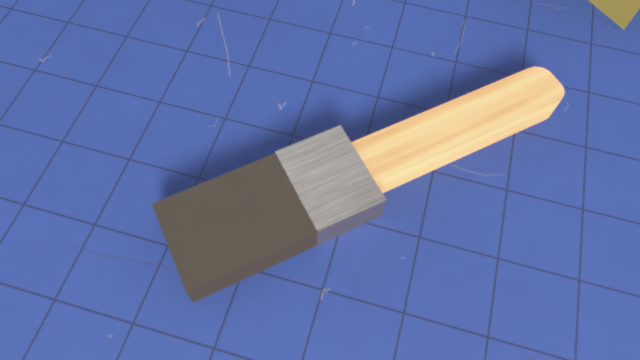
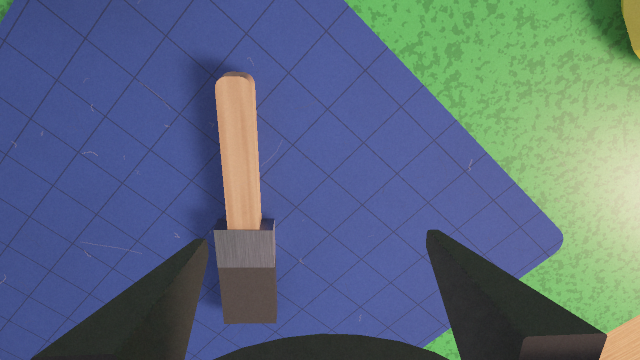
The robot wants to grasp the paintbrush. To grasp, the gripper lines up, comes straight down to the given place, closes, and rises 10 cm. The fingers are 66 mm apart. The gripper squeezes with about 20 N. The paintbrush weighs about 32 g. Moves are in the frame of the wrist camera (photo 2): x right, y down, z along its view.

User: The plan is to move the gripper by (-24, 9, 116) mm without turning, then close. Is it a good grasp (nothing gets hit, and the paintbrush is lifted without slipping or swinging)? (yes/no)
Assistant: no

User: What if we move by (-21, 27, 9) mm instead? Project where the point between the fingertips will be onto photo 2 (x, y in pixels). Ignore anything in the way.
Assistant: (253, 322)

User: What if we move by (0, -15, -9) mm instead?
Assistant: (317, 191)

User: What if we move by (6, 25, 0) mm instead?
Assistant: (336, 325)

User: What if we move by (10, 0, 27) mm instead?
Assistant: (343, 230)

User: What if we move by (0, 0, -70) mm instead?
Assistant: (313, 323)

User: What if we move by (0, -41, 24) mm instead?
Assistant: (317, 119)

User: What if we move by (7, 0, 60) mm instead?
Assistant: (332, 221)

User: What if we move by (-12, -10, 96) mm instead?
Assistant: (295, 196)
